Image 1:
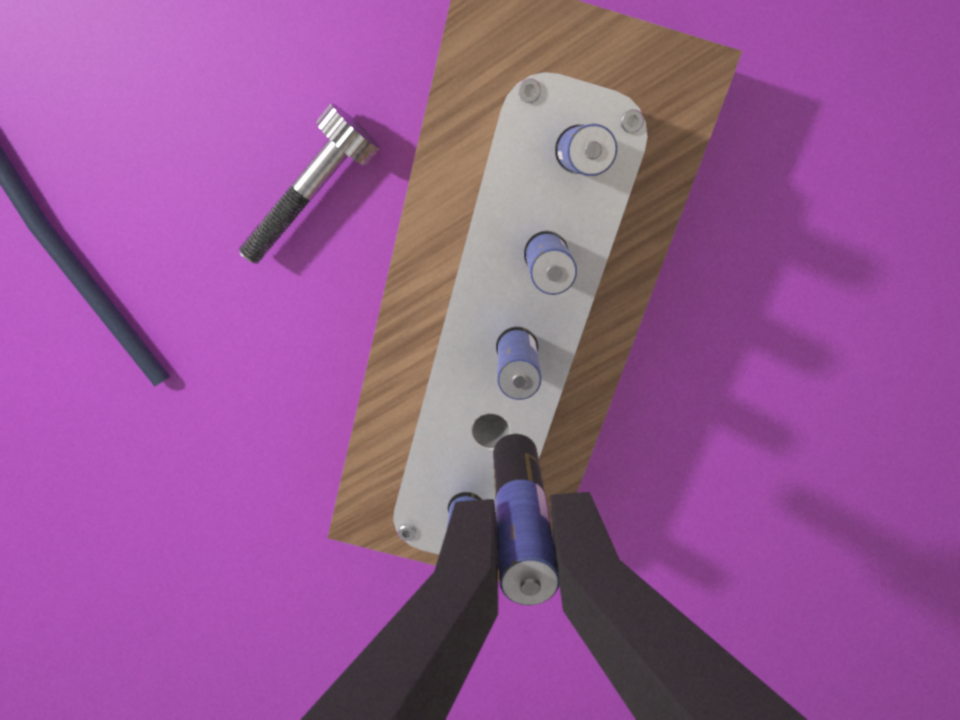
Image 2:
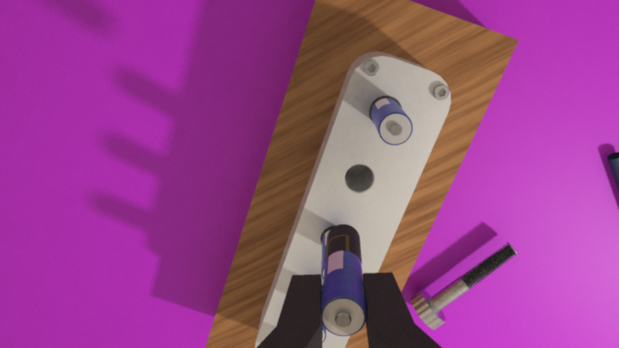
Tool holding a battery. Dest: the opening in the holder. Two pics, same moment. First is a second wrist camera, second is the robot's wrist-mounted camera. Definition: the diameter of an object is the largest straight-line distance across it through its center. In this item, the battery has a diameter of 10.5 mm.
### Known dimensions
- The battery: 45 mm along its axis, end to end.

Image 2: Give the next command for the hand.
Swing the battery's back end 4 degrees away from the viewer, pivoting on its tip. Shift the battery 8.1 mm to the right and 8.2 mm toward the viewer. Then slide it straight in.
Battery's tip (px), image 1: (515, 452)
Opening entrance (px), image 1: (490, 431)
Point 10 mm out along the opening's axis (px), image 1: (490, 447)
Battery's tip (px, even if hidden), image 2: (343, 239)
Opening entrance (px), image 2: (359, 178)
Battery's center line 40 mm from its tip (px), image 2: (343, 307)
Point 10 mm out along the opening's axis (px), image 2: (361, 188)
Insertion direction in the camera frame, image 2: [0.03, -0.32, 0.95]
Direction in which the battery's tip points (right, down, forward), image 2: [0.07, -0.27, 0.96]
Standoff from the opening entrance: 31.3 mm
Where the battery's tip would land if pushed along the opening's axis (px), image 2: (340, 201)
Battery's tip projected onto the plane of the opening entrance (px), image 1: (512, 401)
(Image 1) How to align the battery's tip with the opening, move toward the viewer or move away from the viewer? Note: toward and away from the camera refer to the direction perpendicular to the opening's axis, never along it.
Away
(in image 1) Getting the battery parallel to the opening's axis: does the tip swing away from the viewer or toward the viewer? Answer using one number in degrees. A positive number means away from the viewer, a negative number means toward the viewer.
+3
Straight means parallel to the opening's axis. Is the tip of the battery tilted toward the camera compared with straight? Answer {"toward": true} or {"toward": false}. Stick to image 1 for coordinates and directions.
{"toward": true}
